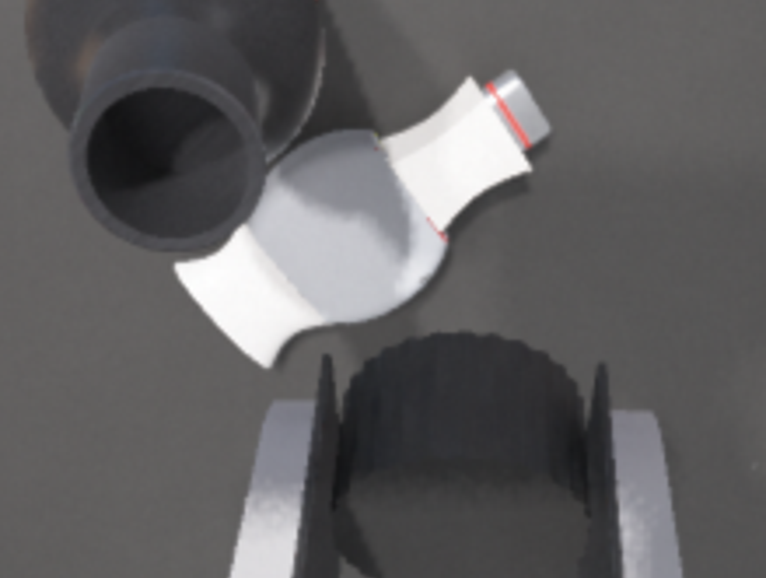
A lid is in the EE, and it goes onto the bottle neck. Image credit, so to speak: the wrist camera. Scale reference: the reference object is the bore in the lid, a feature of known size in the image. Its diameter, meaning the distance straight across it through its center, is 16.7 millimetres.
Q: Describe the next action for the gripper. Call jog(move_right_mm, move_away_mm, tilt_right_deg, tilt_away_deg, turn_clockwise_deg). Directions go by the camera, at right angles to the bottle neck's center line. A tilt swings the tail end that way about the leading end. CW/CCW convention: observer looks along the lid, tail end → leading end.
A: jog(-20.1, -19.8, 13, -17, 0)
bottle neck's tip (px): (169, 165)
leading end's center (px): (463, 414)
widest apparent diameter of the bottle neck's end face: 203 px
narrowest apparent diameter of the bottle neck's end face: 181 px
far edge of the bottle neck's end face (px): (190, 253)
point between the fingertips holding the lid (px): (463, 436)
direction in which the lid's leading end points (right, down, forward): [0.00, -0.78, 0.63]
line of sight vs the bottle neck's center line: 20 degrees
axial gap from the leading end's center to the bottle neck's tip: 13.5 mm
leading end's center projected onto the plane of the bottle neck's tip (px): (437, 337)
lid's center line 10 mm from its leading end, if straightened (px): (488, 484)
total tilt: 21 degrees
